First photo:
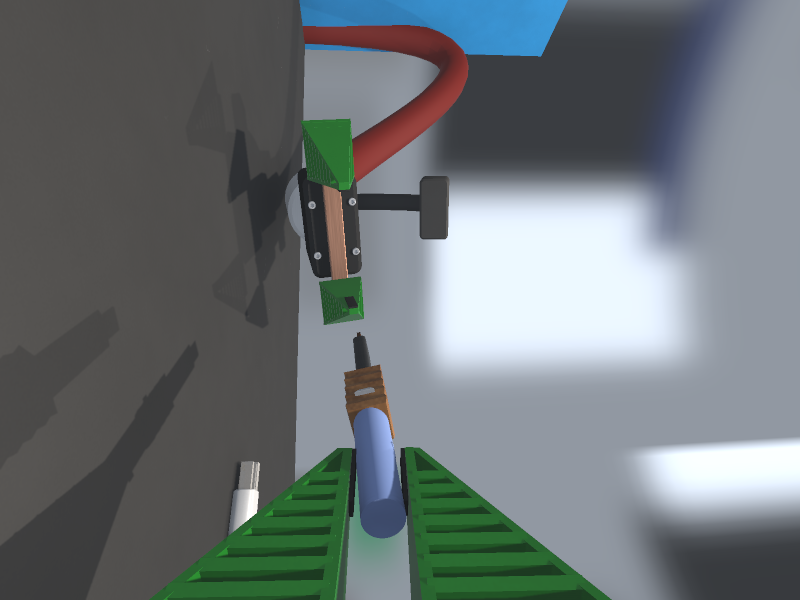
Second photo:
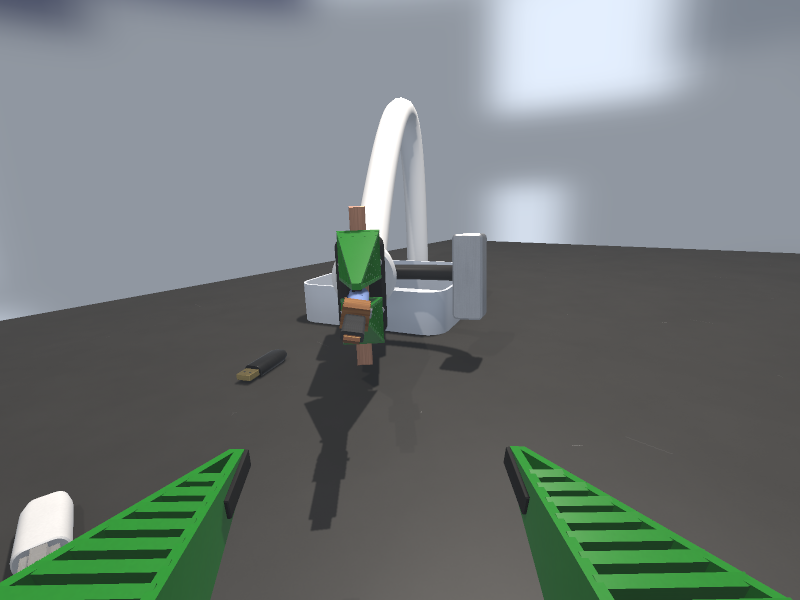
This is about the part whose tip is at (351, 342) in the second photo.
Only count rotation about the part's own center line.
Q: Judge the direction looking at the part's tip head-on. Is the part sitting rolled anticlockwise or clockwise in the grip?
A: clockwise

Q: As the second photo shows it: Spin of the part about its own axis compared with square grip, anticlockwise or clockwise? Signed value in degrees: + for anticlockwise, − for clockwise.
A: -11

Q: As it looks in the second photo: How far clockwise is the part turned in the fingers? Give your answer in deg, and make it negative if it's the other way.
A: 11

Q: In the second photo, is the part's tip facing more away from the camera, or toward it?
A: toward

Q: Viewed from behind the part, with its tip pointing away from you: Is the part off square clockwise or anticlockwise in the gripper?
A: anticlockwise
